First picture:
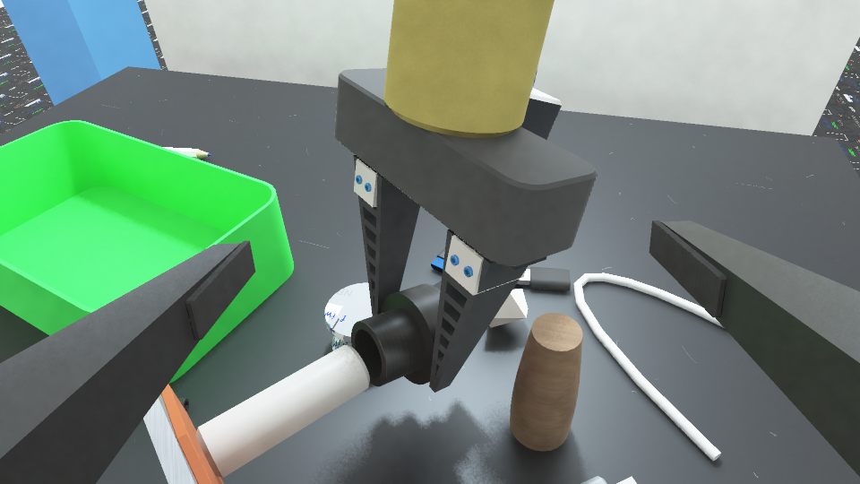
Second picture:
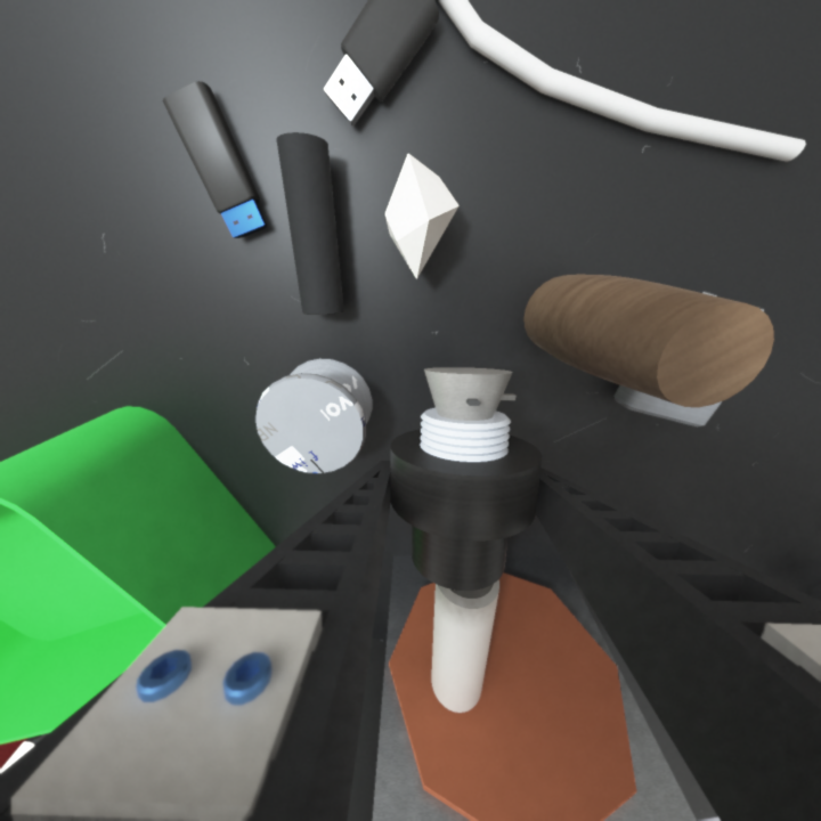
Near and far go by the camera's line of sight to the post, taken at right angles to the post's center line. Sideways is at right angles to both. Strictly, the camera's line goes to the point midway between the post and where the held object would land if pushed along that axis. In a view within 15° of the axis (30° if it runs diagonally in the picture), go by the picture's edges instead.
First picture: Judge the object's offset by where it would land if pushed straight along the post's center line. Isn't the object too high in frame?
Yes
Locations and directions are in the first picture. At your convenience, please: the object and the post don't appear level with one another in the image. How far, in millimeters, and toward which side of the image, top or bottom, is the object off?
Toward the top, 2 mm
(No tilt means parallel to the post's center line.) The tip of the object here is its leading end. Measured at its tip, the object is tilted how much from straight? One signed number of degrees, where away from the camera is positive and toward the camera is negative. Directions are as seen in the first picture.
-9.6°
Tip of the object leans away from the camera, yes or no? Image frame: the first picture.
No
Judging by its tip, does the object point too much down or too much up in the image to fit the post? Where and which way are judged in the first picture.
up
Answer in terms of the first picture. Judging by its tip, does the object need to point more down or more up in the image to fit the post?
down
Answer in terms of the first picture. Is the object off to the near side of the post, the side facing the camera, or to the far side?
far
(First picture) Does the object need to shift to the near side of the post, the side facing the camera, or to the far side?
near
